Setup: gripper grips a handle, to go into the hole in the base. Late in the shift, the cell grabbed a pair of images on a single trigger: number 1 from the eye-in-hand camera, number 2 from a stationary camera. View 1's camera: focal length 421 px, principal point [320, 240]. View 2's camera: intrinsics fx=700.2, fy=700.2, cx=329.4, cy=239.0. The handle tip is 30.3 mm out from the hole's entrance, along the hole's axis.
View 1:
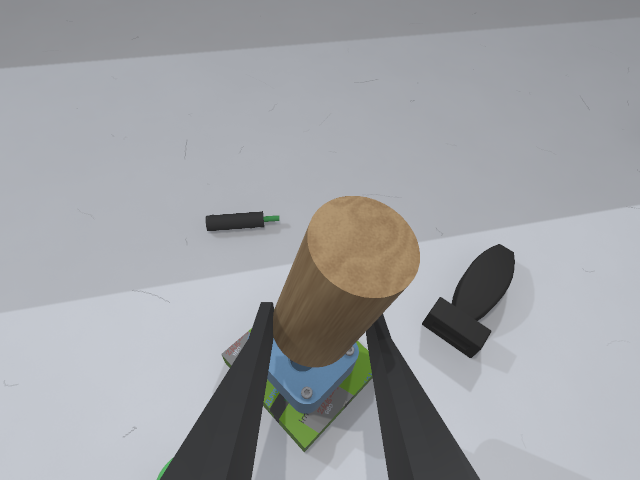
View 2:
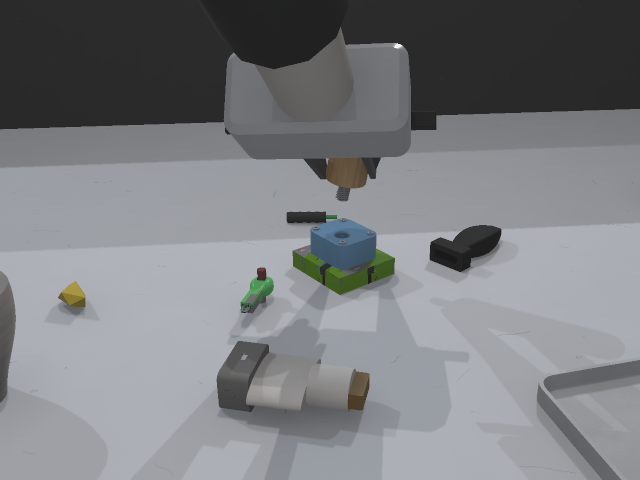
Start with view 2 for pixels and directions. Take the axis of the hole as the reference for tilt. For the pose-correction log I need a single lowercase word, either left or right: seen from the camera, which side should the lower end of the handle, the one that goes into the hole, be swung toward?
right
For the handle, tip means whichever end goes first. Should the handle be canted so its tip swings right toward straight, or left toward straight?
Right
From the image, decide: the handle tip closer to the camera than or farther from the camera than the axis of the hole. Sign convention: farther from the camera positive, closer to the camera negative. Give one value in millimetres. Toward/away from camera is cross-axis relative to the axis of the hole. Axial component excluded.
-2.0
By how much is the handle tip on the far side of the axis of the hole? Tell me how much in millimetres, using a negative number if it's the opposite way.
-2.0
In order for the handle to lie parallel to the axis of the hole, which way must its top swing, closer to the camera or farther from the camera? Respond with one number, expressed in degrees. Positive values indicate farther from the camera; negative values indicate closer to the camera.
+3
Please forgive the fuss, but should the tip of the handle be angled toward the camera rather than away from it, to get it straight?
Yes
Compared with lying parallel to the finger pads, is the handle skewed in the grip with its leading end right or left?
left
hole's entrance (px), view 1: [302, 358]
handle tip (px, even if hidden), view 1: [304, 339]
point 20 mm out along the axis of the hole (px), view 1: [303, 343]
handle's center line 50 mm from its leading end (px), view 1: [338, 285]
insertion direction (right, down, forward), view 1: [-0.06, 0.55, 0.83]
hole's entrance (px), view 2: [342, 234]
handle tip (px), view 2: [341, 198]
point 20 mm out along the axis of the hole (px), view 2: [342, 210]
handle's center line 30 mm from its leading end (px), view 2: [349, 161]
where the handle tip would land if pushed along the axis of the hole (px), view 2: [341, 235]
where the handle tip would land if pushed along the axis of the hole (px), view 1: [302, 362]
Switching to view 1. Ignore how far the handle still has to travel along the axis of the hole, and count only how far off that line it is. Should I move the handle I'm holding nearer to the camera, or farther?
I should move it farther.
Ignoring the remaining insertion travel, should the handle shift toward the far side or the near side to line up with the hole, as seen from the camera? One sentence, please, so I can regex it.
It should shift toward the far side.
